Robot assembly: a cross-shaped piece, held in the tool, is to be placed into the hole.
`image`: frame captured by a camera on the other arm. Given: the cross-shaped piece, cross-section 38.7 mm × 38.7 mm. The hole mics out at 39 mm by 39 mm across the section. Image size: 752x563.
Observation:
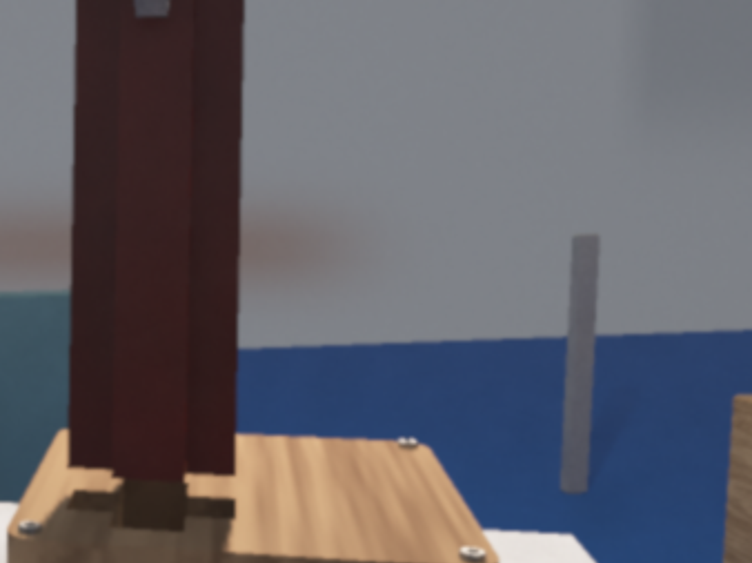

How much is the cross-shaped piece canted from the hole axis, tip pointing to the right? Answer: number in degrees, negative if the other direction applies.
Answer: -1
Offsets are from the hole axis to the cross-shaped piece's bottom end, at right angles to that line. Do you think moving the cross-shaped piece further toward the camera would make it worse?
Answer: No
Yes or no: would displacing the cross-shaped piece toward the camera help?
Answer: Yes
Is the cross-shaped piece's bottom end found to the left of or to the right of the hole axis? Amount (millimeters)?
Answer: 0.0 mm
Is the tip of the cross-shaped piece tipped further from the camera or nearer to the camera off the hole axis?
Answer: nearer
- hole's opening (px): (151, 503)
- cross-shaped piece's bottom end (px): (151, 466)
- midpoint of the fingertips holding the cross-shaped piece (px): (156, 25)
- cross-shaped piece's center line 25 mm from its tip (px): (153, 362)
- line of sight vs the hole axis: 73°
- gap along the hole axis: 8.2 mm
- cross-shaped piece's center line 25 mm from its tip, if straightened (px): (152, 364)
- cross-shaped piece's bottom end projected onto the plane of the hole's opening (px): (151, 500)
